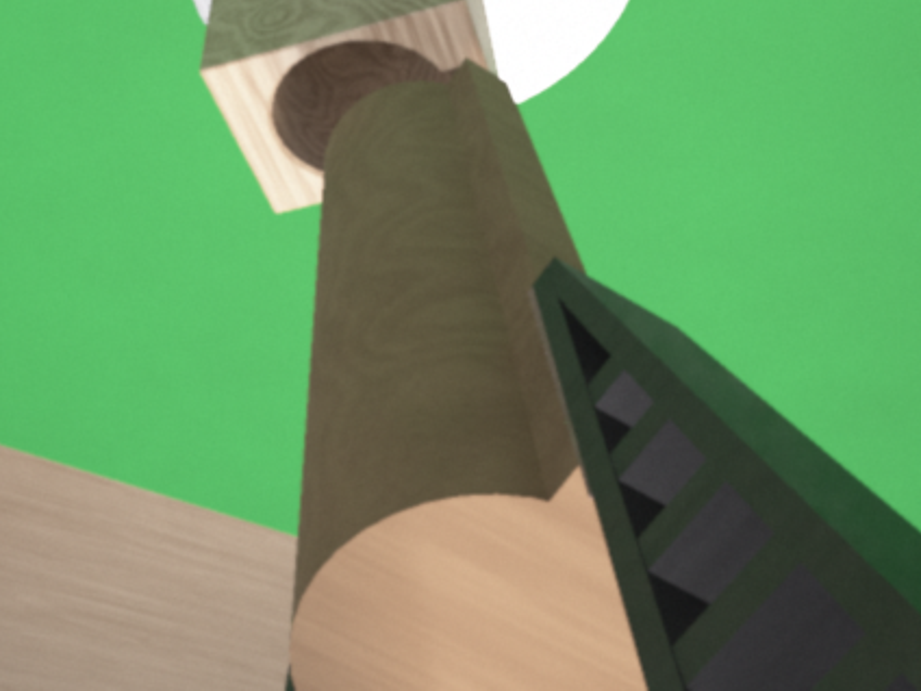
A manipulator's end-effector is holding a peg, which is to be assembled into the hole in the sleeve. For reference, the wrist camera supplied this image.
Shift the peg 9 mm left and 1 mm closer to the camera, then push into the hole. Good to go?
Not yet. Tilt the peg's rear end 20 degrees farther from the camera, pivoting on its tip. Twist it 40 degrees clockwise, as seen from its rear end. Then make that move, and slide it straight in.
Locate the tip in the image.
[417, 169]
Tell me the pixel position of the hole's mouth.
[363, 115]
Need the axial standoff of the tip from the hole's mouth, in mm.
14
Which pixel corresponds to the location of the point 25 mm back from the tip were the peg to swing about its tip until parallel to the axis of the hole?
[427, 280]
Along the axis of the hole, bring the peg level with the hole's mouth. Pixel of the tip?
[412, 116]
